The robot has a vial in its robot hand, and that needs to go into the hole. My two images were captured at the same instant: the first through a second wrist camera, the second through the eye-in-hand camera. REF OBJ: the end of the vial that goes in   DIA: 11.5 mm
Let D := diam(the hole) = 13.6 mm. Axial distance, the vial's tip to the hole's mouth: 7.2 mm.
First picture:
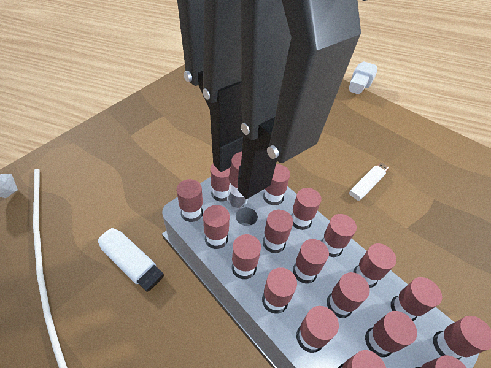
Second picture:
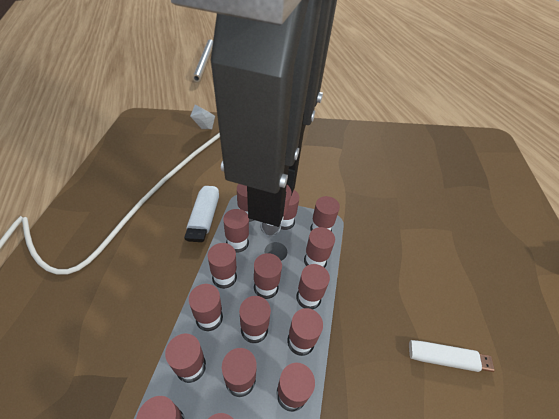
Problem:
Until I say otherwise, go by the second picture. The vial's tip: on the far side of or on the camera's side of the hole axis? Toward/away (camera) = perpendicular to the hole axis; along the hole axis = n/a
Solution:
far side
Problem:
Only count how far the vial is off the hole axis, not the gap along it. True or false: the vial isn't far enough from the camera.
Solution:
False
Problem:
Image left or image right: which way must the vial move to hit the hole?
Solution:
Image right
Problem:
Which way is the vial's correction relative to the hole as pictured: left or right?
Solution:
Right
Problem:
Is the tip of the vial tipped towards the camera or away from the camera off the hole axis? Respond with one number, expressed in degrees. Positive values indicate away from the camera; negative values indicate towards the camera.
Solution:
4
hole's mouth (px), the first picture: (246, 216)
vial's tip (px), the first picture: (234, 210)
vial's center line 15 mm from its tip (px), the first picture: (238, 194)
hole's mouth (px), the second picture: (276, 251)
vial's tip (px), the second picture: (268, 236)
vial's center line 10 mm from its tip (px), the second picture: (270, 226)
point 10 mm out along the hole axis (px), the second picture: (277, 242)
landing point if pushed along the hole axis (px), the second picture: (268, 243)
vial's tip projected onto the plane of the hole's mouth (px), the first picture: (234, 216)
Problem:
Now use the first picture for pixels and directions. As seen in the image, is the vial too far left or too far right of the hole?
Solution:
Too far left
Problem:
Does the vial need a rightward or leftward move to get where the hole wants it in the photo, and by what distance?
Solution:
Rightward, 7.4 mm
